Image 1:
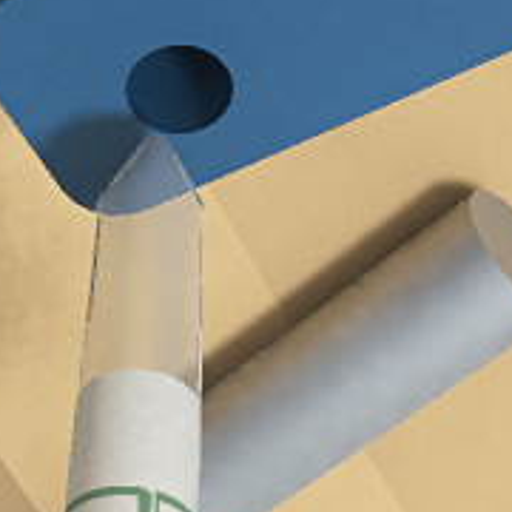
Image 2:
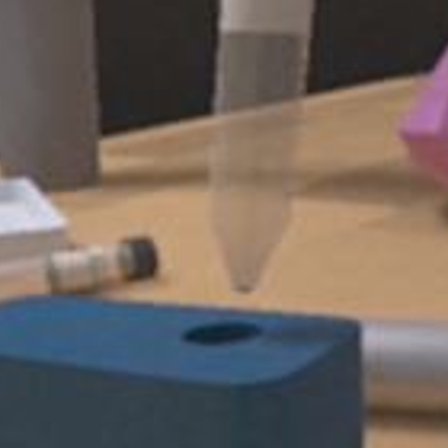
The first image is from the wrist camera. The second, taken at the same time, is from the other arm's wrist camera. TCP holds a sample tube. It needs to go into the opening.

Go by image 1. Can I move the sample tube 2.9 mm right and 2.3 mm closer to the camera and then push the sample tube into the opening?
Not yet. Swing the sample tube's rear end 5° right and 7° closer to the camera, pivoting on its leading end. Then make that move, and guide it straight in.
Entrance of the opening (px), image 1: (179, 90)
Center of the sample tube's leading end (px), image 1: (156, 143)
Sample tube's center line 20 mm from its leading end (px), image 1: (146, 291)
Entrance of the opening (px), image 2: (221, 333)
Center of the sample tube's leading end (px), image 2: (243, 289)
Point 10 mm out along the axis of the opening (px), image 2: (216, 263)
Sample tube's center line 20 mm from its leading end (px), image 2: (255, 139)
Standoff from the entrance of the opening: 6.3 mm
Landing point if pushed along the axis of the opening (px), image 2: (246, 333)
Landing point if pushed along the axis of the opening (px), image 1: (154, 108)
